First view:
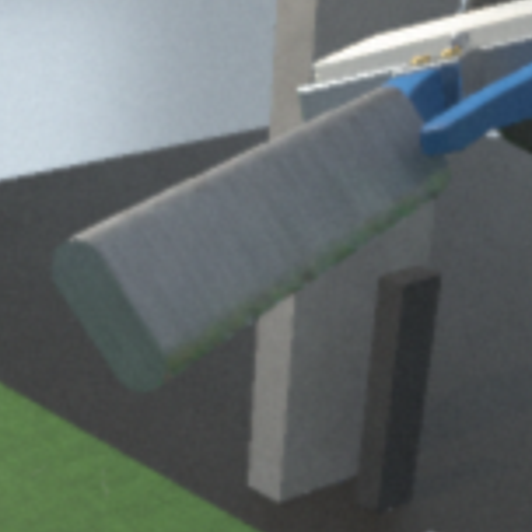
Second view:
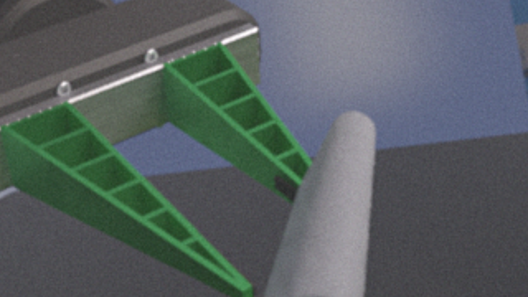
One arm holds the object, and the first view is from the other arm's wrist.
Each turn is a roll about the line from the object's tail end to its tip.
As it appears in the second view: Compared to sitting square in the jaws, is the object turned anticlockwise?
No

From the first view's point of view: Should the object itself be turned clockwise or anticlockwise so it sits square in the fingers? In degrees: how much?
Clockwise, 25°

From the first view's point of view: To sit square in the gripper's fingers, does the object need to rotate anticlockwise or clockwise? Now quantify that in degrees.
Clockwise, 25°

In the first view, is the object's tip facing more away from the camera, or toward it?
Toward
